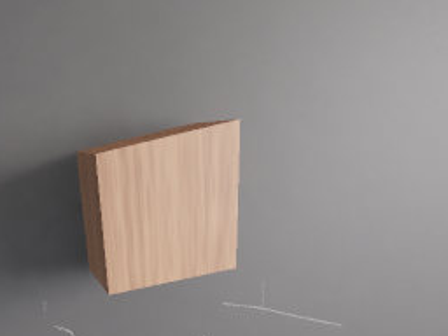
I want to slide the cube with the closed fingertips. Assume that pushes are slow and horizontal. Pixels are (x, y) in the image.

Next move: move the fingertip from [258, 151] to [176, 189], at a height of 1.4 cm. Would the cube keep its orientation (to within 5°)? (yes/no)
yes
